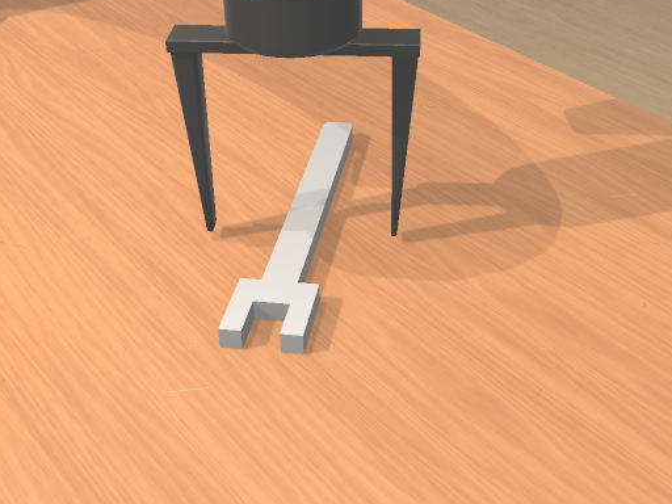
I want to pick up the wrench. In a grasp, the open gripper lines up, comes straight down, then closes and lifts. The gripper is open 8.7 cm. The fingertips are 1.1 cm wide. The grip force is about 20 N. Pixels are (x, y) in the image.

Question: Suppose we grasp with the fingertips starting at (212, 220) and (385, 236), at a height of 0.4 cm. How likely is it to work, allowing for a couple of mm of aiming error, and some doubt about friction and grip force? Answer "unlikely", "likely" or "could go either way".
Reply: likely
